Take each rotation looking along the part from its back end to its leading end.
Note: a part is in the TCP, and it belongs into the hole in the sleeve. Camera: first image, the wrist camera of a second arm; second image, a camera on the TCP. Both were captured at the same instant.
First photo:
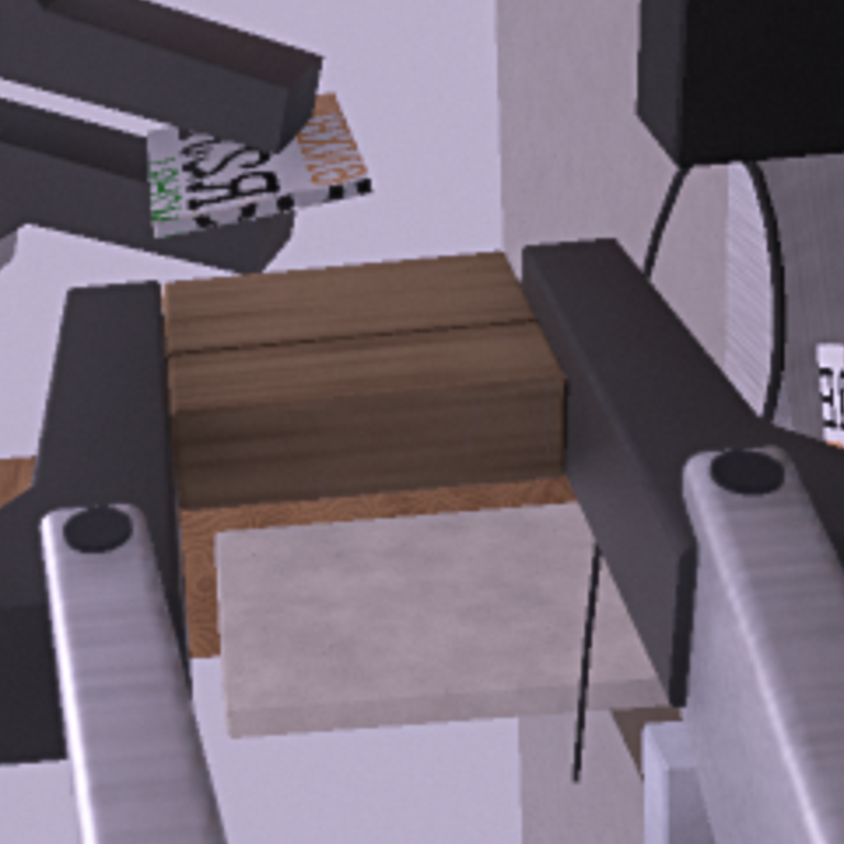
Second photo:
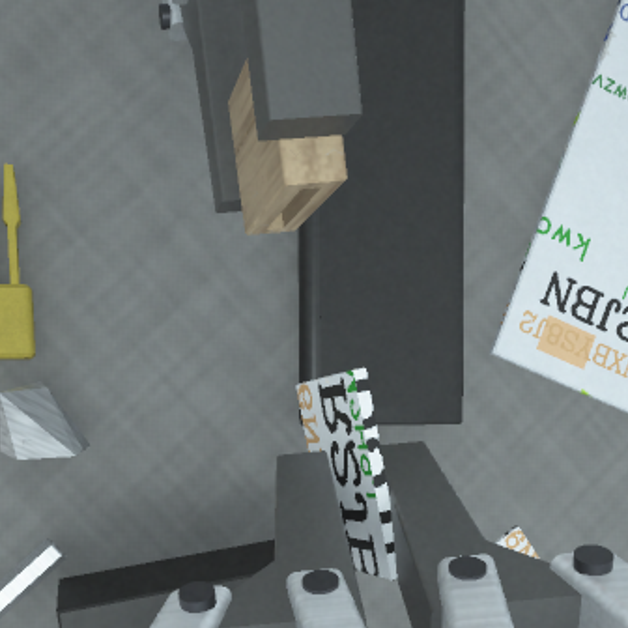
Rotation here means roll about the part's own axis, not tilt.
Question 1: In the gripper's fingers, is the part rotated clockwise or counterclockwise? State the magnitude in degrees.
19° clockwise

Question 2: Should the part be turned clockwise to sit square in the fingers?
No

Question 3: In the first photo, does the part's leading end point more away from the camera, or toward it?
Toward
